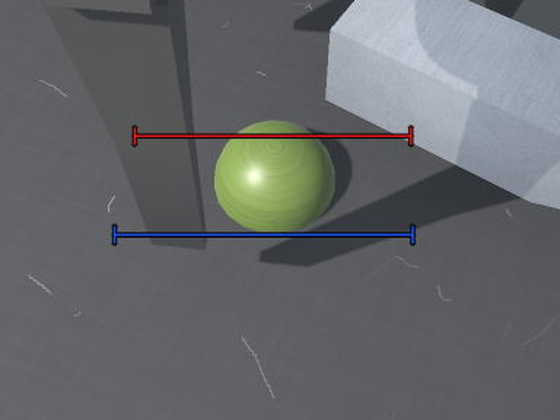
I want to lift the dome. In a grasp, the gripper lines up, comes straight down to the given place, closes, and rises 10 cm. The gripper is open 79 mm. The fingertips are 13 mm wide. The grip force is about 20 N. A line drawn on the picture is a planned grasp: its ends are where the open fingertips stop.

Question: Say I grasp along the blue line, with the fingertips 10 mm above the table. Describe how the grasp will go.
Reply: The fingers miss it, and close on air.
